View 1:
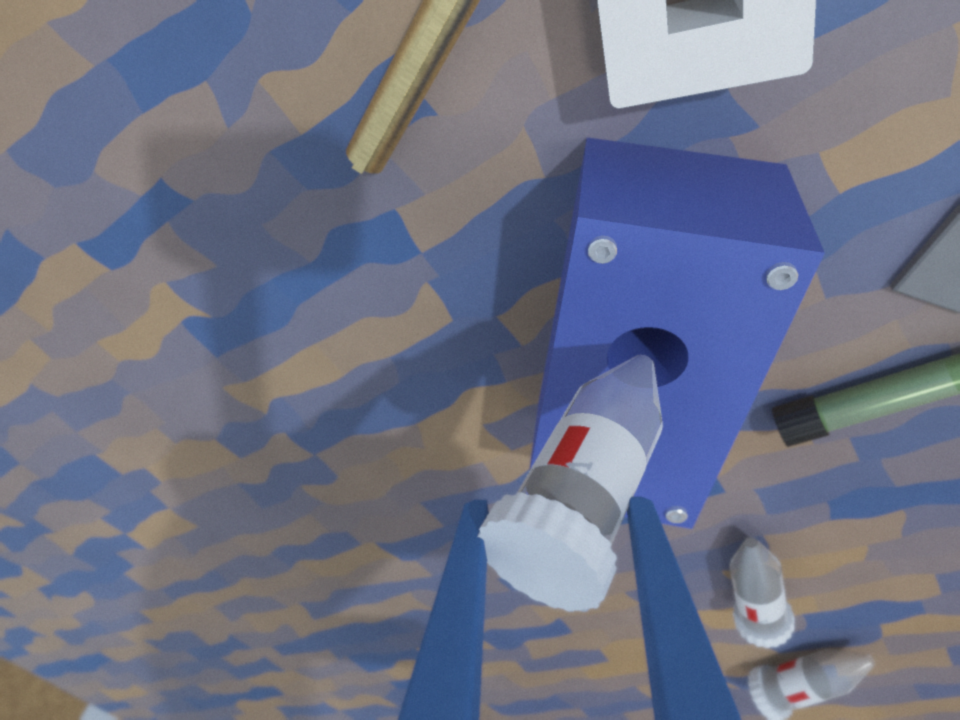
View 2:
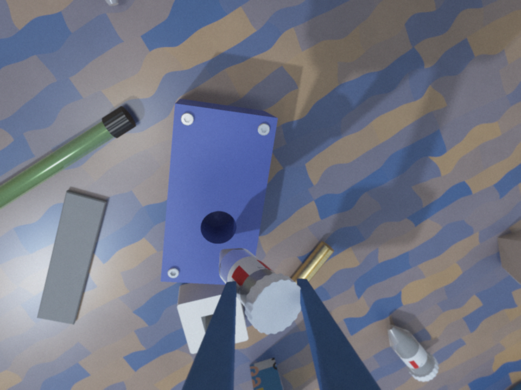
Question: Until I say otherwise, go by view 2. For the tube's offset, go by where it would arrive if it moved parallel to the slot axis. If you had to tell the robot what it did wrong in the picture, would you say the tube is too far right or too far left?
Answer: I'd say it's too far right.

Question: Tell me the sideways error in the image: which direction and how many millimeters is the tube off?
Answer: Right, 1.0 mm

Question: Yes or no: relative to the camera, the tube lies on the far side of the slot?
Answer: Yes

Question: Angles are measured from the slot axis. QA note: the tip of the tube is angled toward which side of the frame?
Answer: Left

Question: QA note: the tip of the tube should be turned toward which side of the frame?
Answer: Right
